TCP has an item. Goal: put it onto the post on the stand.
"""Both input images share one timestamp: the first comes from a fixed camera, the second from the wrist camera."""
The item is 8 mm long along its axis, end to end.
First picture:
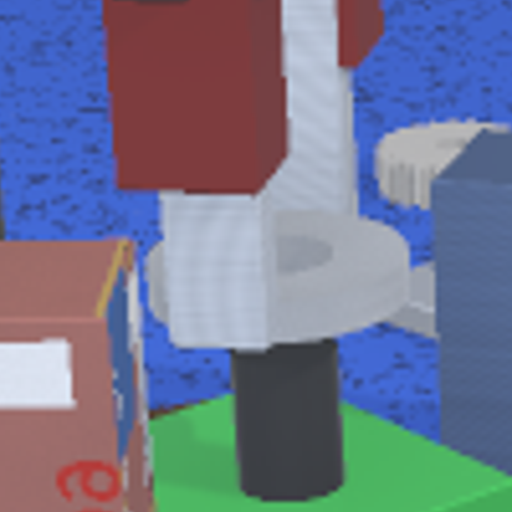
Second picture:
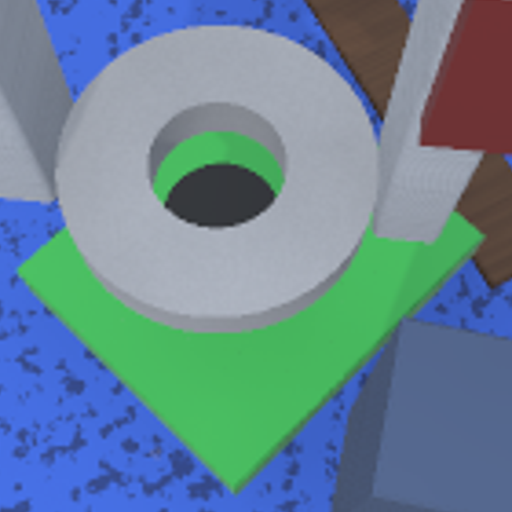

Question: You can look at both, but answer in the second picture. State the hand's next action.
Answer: It's lined up and straight, so push it straight on.

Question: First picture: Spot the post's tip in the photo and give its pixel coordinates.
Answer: x=283, y=345

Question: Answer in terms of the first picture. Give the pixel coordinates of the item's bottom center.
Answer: x=279, y=296

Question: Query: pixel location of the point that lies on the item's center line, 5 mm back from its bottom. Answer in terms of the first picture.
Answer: x=278, y=271

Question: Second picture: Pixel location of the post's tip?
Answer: x=221, y=216

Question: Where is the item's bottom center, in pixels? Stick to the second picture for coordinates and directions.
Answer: x=219, y=189

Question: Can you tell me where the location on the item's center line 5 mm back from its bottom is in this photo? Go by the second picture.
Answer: x=218, y=174

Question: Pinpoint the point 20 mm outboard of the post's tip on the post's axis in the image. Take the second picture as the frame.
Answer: x=216, y=157

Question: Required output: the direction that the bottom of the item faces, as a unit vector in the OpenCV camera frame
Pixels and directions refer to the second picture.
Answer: [0.00, 0.26, 0.97]

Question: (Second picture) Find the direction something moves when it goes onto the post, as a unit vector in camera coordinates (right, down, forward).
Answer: [0.00, 0.26, 0.97]

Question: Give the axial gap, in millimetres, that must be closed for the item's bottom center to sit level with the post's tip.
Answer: 9.8 mm

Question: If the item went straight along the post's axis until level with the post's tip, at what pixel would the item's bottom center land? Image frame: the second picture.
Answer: x=221, y=216

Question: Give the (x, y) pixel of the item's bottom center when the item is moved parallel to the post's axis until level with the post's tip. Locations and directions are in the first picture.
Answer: x=283, y=345
